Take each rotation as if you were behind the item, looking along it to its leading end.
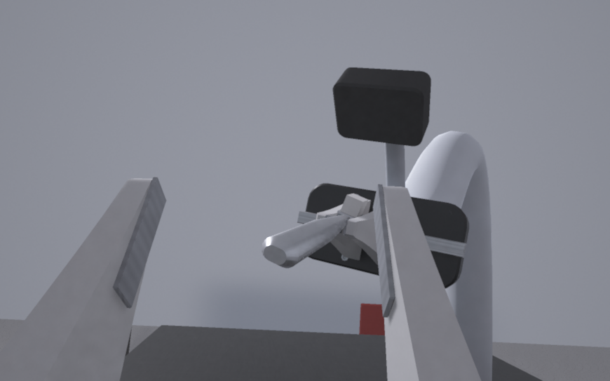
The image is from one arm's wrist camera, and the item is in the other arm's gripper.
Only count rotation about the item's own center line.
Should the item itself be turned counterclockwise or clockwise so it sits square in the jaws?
clockwise
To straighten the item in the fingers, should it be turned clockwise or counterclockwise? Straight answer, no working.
clockwise
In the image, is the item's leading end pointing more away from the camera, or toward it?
toward
